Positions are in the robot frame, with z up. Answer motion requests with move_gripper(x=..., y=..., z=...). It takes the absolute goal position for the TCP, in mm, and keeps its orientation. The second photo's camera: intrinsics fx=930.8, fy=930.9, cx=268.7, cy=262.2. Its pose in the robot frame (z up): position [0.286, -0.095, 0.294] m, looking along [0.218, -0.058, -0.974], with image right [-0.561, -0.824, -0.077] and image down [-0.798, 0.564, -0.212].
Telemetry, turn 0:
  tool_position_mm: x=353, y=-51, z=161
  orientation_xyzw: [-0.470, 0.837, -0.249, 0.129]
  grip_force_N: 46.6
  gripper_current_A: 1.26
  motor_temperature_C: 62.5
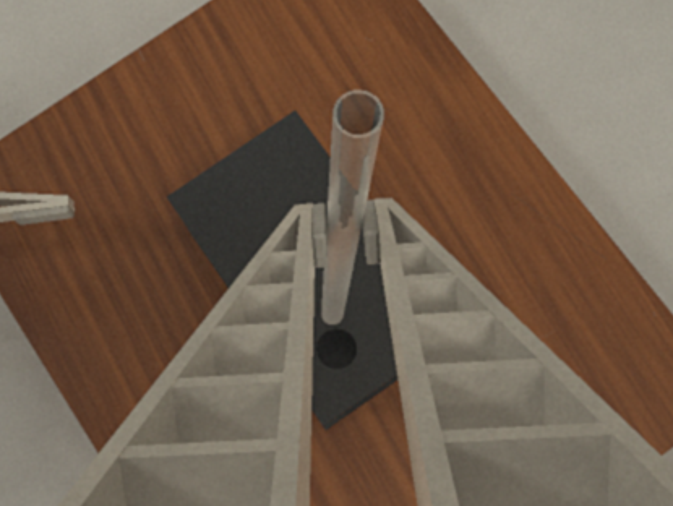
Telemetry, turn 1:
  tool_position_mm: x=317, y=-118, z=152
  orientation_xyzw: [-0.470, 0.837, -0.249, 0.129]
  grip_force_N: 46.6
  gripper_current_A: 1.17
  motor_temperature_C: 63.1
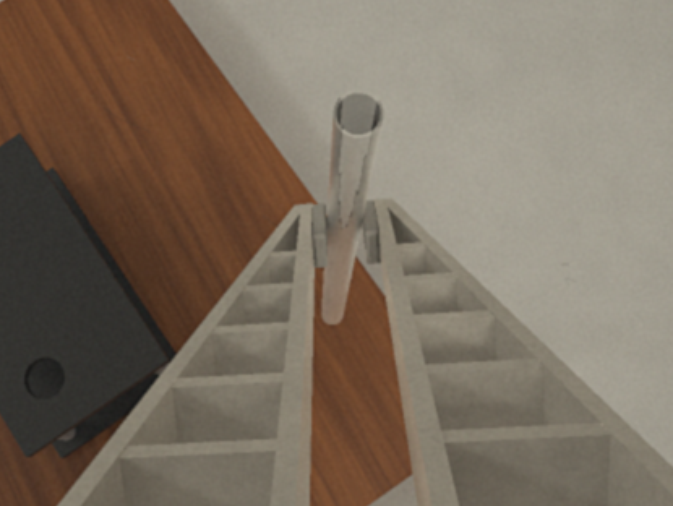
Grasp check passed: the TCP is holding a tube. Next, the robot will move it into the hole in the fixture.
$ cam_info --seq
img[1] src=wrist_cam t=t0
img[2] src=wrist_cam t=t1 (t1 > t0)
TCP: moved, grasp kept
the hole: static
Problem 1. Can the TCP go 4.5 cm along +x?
move_gripper(x=362, y=-118, z=152)
